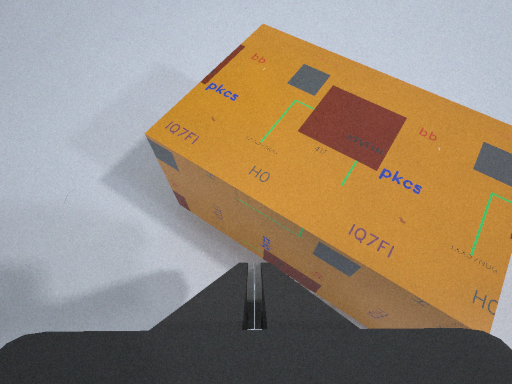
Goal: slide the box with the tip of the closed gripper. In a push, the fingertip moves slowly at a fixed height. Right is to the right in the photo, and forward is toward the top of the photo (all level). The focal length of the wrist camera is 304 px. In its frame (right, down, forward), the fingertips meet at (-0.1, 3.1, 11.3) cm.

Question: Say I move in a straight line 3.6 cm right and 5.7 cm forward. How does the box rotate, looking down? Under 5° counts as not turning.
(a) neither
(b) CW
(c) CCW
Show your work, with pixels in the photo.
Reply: The push goes from (254, 274) to (331, 151).
In the photo, it goes mostly up.
The center of mass is at (326, 177). Projected to the push's height, it's at (337, 149).
The push's line passes through the center of mass.
Pushing up, through the center of mass, slides it with almost no turn.
Answer: a

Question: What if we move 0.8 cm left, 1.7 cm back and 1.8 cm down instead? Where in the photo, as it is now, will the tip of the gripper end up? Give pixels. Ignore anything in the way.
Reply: (233, 328)

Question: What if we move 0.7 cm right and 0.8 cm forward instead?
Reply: (273, 254)

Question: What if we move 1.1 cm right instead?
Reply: (283, 274)

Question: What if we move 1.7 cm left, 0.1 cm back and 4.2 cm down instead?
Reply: (220, 296)

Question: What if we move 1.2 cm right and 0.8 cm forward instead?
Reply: (286, 254)

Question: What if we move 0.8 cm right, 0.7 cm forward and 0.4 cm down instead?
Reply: (275, 259)

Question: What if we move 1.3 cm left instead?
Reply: (220, 274)

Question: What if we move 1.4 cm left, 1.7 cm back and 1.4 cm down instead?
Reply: (219, 328)
